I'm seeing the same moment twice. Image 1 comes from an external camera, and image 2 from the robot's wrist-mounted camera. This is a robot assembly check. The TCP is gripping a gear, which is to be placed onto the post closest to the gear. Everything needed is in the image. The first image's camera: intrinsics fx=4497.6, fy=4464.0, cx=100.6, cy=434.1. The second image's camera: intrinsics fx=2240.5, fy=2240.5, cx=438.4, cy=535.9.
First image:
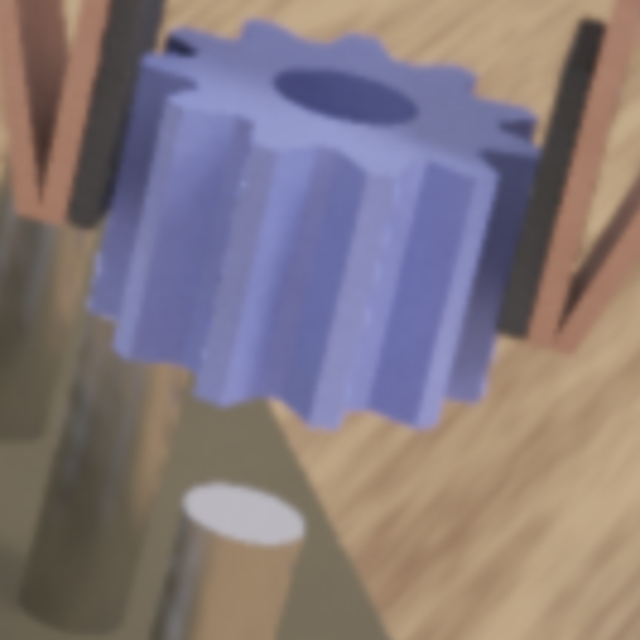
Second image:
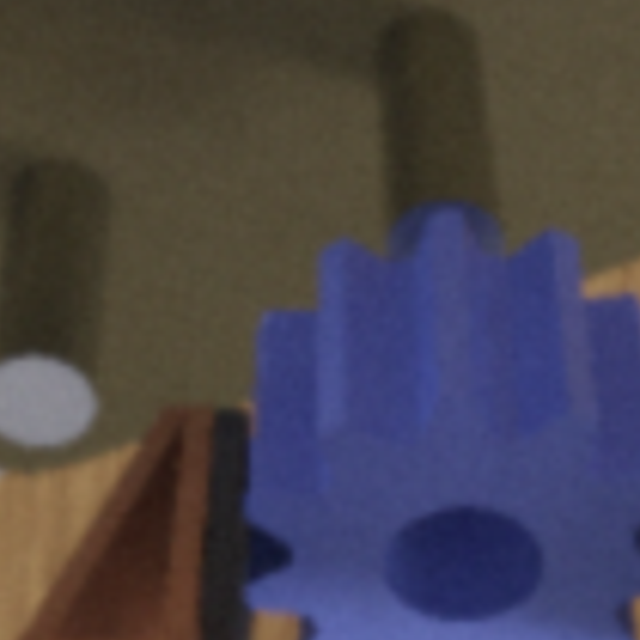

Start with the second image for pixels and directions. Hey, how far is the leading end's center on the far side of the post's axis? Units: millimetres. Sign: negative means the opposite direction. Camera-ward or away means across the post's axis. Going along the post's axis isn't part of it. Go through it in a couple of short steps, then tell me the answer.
The second image: leading end at (454,379), post at (445,249)
The first image: leading end at (287,341), post at (244,514)
Let g be the gap along the axis, d the offset away from the second image's camera, and s the offset to the right in the second image
s ≈ -0.2 mm
In the second image it looks 8.7 mm out along the axis: 0.59 g + 0.81 d = 8.7
In the first image it looks 12.1 mm out along the axis: 0.91 g - 0.42 d + 0.01 s = 12.1
Solving: g = 13.7 mm, d = 0.8 mm
Final answer: +0.8
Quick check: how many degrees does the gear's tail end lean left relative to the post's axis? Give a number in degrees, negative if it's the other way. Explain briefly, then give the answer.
Leading end at (454,379)
10 mm back along its center line: (459,478)
If it were straight, that would be at (463,478)
The difference has a component of 4.5 px left
At about 15.6 px/mm, that's 4.5 / 15.6 = 0.3 mm
Its tail end leans asin(0.3 / 10) = 2° that way, so its leading end points right
Final answer: +2
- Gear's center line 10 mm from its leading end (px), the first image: (319,208)
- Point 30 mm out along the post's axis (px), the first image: (349,120)
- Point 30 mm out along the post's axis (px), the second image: (472,537)
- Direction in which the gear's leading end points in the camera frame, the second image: [-0.02, -0.69, 0.73]
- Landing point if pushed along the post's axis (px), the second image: (443,258)
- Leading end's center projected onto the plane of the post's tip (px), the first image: (240,517)
